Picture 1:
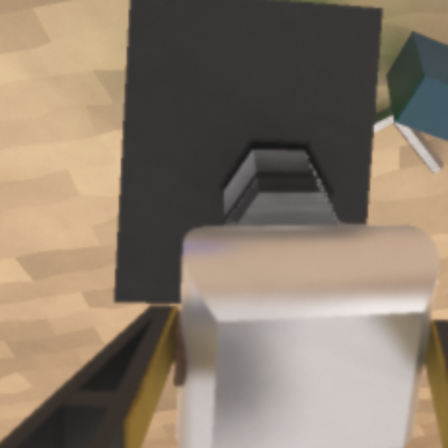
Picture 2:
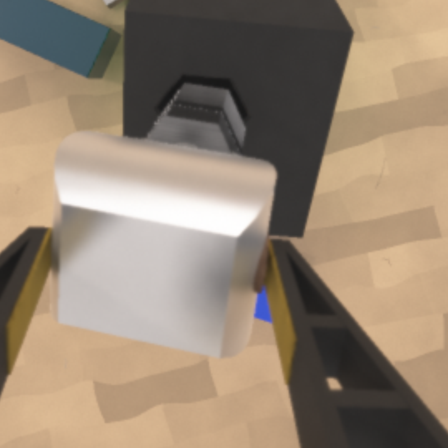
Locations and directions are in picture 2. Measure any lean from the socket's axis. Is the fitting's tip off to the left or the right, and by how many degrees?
The right, 7°

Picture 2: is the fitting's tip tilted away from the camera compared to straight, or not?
yes

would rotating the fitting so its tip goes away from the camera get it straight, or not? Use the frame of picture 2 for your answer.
no

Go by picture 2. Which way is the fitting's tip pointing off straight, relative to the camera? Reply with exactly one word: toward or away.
away
